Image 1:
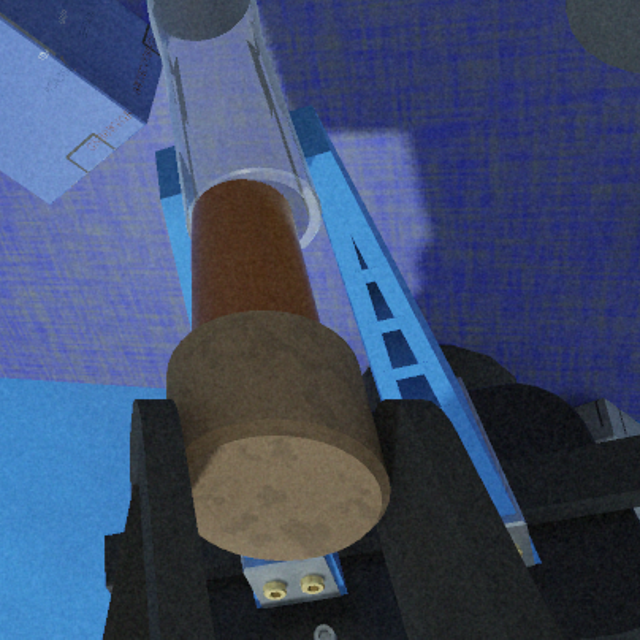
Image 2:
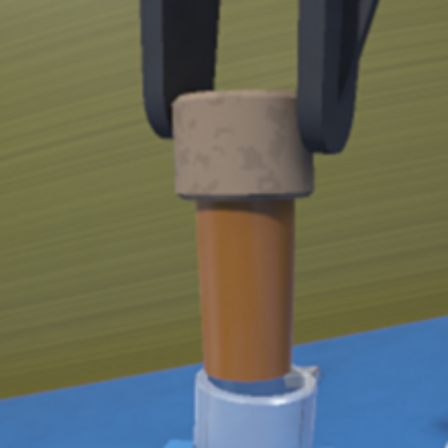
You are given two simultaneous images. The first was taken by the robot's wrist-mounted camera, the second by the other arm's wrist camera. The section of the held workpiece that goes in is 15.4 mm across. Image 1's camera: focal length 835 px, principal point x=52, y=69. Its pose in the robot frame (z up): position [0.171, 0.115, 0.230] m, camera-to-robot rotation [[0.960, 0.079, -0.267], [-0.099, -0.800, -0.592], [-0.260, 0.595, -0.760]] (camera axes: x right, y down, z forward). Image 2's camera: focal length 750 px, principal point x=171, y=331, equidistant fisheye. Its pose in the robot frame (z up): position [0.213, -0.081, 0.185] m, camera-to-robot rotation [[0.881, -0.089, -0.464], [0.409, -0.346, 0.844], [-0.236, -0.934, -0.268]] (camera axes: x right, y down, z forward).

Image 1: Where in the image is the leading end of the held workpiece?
x=241, y=219
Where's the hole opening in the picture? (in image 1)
x=254, y=221
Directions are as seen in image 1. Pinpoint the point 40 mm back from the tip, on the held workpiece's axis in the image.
x=273, y=470
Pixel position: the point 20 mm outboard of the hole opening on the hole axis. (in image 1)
x=281, y=331
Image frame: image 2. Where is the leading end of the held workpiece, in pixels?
x=247, y=368
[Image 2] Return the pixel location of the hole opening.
x=256, y=378
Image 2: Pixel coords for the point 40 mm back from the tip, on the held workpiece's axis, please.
x=243, y=117
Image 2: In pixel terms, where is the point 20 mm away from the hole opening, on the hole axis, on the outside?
x=262, y=255
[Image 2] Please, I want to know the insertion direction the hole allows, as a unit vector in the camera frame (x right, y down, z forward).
[-0.01, 0.95, 0.30]
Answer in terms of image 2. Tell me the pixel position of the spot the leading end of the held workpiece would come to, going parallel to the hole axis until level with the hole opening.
x=247, y=373
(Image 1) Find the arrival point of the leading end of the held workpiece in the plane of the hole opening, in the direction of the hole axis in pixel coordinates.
x=240, y=215
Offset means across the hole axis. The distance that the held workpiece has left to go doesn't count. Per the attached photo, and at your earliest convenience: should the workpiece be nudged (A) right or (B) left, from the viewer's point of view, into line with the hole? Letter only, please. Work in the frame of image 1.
A
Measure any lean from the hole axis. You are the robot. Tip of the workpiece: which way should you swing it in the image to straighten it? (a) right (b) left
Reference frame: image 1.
b
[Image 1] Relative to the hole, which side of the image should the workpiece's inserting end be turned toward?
Left
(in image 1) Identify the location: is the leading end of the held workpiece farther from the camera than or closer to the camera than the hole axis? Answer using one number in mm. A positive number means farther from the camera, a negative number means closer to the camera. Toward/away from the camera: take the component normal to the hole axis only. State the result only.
-1.7
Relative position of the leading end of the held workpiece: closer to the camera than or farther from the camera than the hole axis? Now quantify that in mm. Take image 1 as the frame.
closer, 1.7 mm
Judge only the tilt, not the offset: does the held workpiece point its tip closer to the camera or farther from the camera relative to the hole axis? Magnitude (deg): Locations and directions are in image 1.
farther, 4.2°
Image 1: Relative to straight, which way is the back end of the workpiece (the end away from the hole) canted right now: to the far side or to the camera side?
Camera side
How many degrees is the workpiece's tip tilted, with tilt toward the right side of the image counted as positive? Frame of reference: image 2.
3.0°
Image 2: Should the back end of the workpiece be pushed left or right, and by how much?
Right, 3.0°
